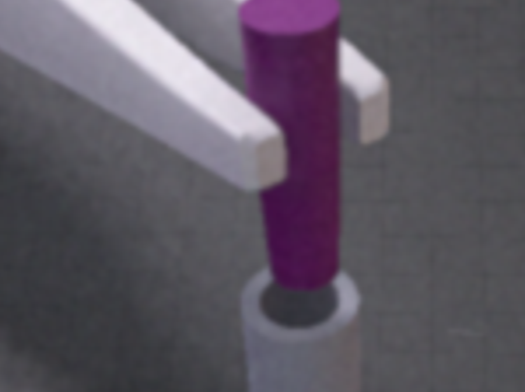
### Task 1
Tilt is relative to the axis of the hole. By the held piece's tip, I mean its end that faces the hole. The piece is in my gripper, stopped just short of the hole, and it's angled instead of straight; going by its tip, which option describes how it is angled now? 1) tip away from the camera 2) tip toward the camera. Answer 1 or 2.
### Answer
2
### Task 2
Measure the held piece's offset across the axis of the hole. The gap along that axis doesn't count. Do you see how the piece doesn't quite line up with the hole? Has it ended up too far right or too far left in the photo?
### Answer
It's ended up too far right.
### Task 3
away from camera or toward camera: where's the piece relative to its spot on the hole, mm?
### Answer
toward camera, 2 mm
